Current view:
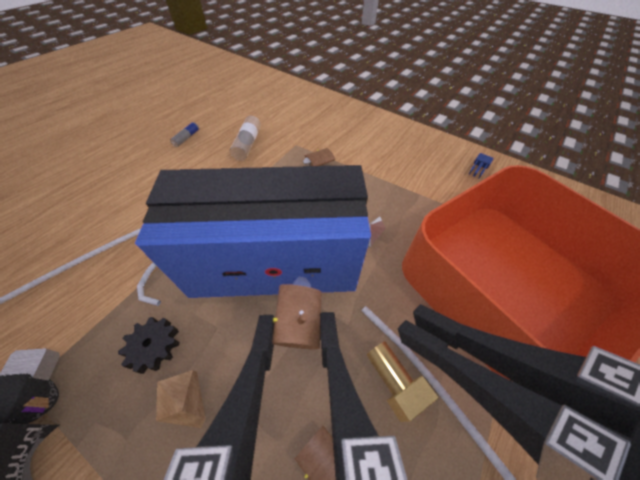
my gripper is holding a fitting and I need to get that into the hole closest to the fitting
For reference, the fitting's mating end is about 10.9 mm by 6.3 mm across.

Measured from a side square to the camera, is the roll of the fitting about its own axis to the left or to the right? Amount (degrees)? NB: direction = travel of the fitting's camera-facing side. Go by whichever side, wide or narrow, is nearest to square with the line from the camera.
Unclear from this view: somewhere between 2° right and 30° right. I'd look again from closer, or from another side.
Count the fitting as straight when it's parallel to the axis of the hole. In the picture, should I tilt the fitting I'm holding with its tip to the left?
Yes
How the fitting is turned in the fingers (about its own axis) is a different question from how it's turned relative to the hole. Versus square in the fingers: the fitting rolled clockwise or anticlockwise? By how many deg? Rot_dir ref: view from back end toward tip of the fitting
Unclear from this view: somewhere between 29° clockwise and 1° clockwise. I'd look again from closer, or from another side.
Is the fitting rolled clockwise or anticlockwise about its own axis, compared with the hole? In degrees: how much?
Hard to tell from this view: probably between 30° clockwise and 1° clockwise. A closer look or another angle would help.
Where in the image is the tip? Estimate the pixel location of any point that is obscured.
[301, 277]
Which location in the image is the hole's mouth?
[312, 270]
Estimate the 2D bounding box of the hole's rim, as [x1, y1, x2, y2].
[303, 267, 321, 273]
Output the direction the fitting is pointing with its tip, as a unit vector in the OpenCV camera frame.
[0.03, -0.82, 0.57]
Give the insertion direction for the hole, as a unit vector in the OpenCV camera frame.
[-0.05, -0.82, 0.58]
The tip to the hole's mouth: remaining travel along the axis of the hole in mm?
5 mm
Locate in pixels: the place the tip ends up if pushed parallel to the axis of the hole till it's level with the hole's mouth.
[301, 271]
